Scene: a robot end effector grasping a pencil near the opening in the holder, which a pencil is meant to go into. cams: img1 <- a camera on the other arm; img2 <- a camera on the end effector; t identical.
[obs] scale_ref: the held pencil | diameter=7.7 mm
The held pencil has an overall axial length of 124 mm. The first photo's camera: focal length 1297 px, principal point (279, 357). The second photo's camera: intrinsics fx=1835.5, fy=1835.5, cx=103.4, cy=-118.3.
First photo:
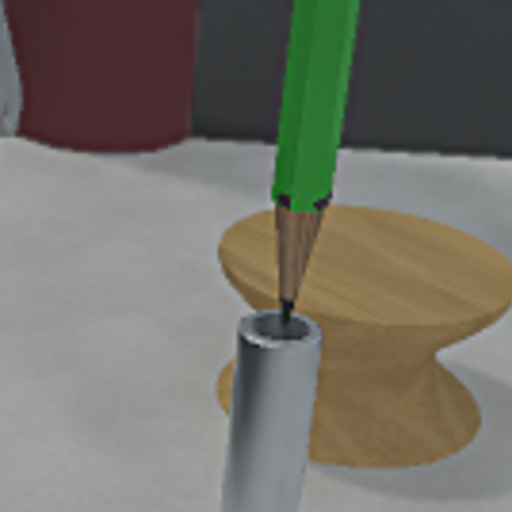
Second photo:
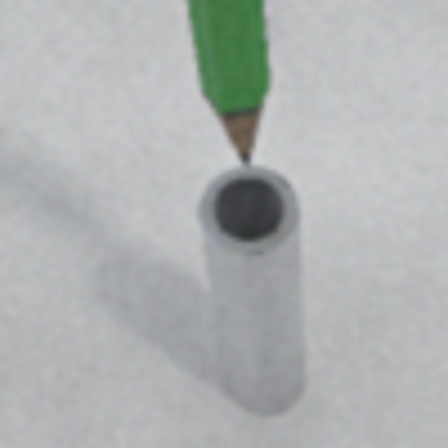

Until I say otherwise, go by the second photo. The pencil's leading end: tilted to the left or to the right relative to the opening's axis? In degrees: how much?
1° right

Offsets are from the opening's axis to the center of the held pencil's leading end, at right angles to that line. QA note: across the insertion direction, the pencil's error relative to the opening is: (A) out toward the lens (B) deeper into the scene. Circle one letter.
B
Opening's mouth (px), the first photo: (280, 327)
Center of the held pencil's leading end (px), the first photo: (284, 325)
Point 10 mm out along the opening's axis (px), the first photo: (288, 258)
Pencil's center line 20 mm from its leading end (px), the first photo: (303, 180)
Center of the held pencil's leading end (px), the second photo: (246, 163)
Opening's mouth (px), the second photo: (248, 208)
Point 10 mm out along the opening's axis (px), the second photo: (244, 168)
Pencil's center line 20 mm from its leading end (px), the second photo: (235, 77)
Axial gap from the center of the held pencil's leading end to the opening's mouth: 2 mm
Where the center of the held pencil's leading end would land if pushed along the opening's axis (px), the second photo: (247, 172)
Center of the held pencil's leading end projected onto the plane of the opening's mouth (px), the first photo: (282, 342)

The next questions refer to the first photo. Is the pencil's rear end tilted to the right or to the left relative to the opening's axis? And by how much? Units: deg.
1° right
